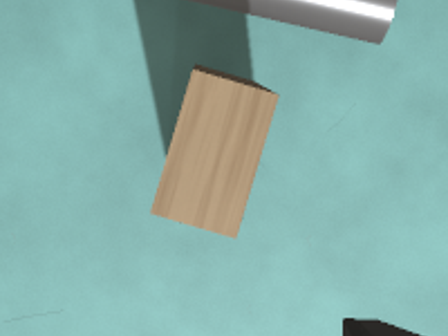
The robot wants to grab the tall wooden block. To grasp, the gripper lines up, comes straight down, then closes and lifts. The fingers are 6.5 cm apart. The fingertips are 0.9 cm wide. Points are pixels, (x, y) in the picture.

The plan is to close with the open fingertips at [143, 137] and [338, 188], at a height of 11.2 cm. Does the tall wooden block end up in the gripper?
Yes.
